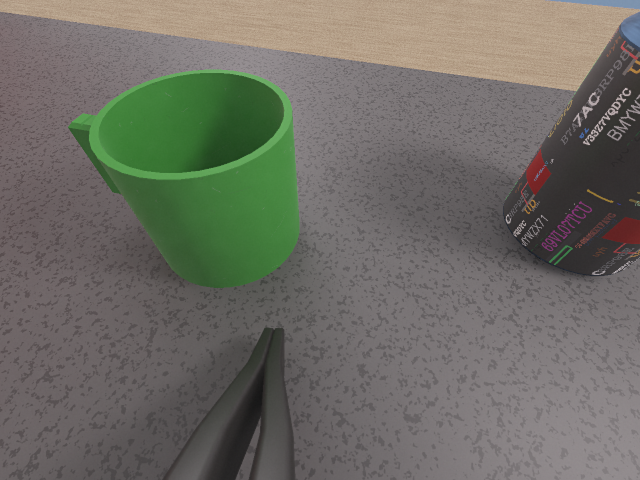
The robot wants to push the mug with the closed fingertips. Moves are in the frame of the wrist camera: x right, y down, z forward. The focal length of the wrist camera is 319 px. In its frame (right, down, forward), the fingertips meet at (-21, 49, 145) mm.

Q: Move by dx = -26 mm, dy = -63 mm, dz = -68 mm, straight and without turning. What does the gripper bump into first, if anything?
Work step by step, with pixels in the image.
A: Path of the gripper's tip: (274, 348) to (125, 184)
Height above the table: 9 mm to 101 mm
Nothing is in the way.
Answer: Nothing
